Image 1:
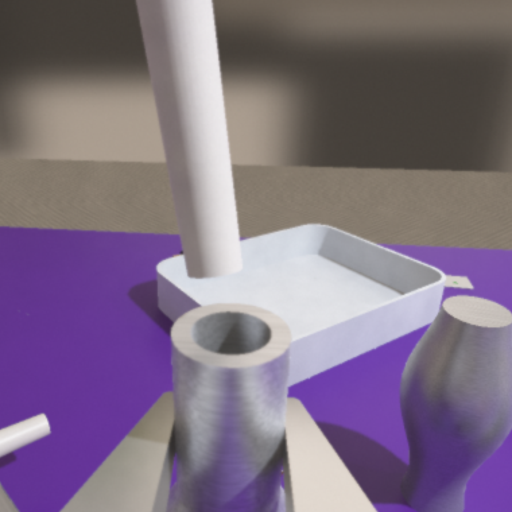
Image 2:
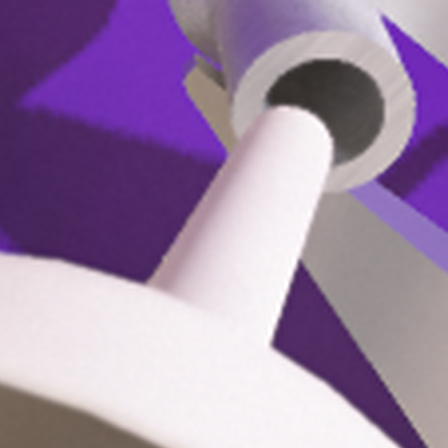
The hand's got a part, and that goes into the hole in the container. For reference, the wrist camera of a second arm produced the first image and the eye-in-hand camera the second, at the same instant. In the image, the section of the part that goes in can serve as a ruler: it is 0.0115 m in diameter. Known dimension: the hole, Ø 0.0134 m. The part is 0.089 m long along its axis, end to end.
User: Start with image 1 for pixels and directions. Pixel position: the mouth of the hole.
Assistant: (230, 331)
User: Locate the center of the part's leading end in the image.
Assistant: (214, 271)
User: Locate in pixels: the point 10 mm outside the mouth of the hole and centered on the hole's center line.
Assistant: (231, 277)
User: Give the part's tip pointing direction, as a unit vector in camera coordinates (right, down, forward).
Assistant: [0.15, 0.98, 0.16]
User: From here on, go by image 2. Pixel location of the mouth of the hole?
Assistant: (322, 114)
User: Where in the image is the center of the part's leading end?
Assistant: (287, 147)
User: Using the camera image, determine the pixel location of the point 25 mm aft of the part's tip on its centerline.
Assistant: (236, 254)
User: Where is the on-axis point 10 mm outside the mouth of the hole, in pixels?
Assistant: (335, 152)
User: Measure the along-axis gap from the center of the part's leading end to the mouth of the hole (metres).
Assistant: 0.0091
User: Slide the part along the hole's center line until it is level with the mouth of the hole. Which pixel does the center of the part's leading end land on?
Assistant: (278, 112)
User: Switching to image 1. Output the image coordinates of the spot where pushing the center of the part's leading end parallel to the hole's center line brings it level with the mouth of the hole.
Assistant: (214, 319)
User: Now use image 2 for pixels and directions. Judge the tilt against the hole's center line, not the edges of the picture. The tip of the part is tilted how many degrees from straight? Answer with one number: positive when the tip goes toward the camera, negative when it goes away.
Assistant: -6°
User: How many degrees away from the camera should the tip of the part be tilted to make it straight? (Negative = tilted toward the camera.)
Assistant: -6°
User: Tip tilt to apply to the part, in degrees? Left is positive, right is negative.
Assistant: +15°
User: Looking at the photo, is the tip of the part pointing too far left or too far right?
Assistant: It's pointing too far right.
